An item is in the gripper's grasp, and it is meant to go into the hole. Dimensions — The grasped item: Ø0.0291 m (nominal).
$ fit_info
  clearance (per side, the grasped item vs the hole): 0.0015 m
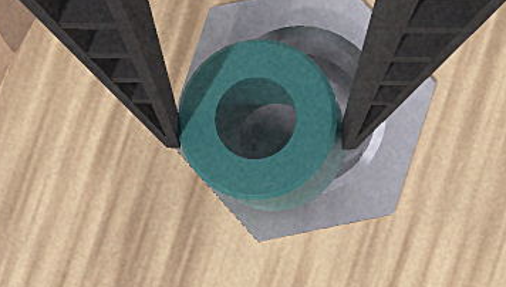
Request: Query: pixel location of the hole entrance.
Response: (301, 110)

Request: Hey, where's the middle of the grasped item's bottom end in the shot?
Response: (275, 139)

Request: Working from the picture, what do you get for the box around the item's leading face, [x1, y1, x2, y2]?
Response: [205, 69, 346, 210]

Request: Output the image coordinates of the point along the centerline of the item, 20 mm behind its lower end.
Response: (257, 120)

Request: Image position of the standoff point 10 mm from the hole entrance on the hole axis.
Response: (303, 101)

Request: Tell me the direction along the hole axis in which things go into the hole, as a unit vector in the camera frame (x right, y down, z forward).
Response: [-0.03, 0.02, 1.00]

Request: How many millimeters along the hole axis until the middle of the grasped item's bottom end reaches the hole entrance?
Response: Hard to tell from nearly end-on: roughly 0 to 13 mm. A side view would settle it.

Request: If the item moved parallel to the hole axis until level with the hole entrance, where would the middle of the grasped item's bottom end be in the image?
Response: (274, 144)

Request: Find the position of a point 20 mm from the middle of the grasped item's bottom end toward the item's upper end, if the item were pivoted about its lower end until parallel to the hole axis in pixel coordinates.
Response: (276, 122)

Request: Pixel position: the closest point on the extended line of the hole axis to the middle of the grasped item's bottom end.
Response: (302, 104)

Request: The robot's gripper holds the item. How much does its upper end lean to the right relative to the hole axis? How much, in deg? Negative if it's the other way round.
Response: -10

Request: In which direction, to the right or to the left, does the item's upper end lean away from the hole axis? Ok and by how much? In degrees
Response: left, 10 deg

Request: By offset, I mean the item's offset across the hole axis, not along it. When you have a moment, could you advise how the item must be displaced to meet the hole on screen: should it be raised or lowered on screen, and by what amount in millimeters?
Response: Raised, 7 mm

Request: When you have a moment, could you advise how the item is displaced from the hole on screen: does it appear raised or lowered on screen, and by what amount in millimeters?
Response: Lowered, 7 mm

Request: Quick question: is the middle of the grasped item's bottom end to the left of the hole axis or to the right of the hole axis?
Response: left
